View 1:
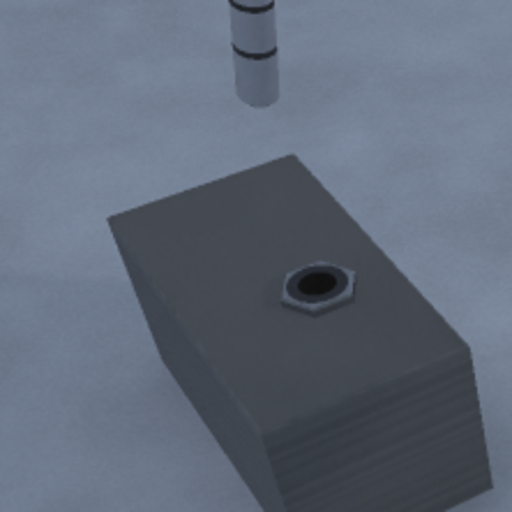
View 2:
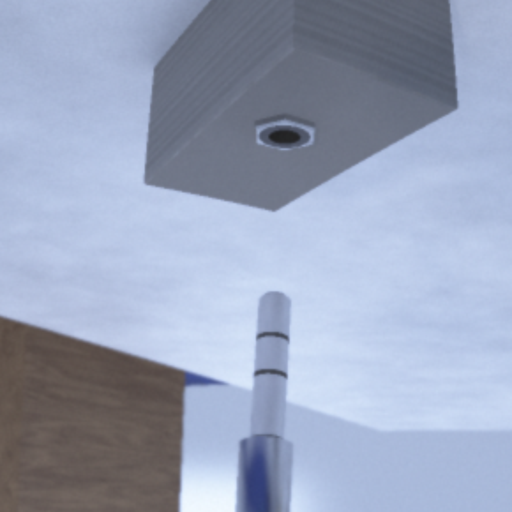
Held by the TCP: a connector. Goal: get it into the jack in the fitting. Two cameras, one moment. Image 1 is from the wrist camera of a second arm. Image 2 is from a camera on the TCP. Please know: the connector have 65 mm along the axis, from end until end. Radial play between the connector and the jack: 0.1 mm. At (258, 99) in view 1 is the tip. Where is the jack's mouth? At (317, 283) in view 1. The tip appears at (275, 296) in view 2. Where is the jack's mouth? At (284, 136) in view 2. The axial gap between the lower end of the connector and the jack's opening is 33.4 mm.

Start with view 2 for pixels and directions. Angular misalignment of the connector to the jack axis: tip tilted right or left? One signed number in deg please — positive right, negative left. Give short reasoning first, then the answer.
Tip at (275, 296)
30 mm back along its center line: (266, 444)
If it were straight, that would be at (270, 449)
The difference has a component of 4.3 px left
At about 5.36 px/mm, that's 4.3 / 5.36 = 0.8 mm
Its tail end leans asin(0.8 / 30) = 2° that way, so its tip points right
Answer: 2
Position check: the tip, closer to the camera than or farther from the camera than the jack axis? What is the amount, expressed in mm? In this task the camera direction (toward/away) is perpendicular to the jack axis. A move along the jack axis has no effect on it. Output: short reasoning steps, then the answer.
View 2: tip at (275, 296), jack at (284, 136)
View 1: tip at (258, 99), jack at (317, 283)
Let g be the gap along the axis, d the offset away from view 2's camera, and s the offset to the right in view 2
s ≈ -1.1 mm
In view 2 it looks 31.2 mm out along the axis: 0.89 g + 0.45 d = 31.2
In view 1 it looks -1.5 mm across the axis (right is positive): -0.72 d - 0.7 s = -1.5
Solving: g = 33.5 mm, d = 3.2 mm
Answer: 3.2 mm farther
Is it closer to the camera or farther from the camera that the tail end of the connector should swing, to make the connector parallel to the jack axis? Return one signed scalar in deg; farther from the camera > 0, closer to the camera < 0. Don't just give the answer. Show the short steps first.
If it were straight, the connector would be seen about 75° from end-on
It's seen about 64° from end-on
Its tail end leans 75 - 64 = 11° closer to the camera, so its tip points farther from the camera
Answer: 11
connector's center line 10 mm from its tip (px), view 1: (254, 41)
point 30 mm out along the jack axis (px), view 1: (276, 127)
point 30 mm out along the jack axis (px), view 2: (281, 275)
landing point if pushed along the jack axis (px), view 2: (279, 143)
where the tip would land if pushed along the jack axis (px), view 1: (306, 275)
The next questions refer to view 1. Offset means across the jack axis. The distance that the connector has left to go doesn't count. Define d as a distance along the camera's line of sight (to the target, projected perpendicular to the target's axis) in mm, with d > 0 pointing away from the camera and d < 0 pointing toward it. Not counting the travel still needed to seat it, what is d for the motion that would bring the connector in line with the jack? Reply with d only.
-2.9
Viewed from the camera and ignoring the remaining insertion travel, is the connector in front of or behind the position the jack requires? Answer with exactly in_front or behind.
behind
